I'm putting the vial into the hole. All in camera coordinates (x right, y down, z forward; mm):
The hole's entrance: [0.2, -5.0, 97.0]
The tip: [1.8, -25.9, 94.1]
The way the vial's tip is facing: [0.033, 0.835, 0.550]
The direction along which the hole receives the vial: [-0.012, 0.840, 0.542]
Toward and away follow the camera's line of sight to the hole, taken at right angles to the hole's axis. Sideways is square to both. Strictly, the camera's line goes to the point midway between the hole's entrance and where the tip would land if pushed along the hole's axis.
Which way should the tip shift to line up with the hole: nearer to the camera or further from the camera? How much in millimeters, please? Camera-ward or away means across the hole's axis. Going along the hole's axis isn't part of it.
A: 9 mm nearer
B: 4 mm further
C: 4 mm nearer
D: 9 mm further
A

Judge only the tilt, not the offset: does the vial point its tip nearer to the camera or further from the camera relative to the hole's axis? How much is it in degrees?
further, 0.6°

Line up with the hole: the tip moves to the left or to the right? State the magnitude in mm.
left, 1 mm

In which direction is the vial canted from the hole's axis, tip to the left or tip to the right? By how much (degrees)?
right, 2.6°
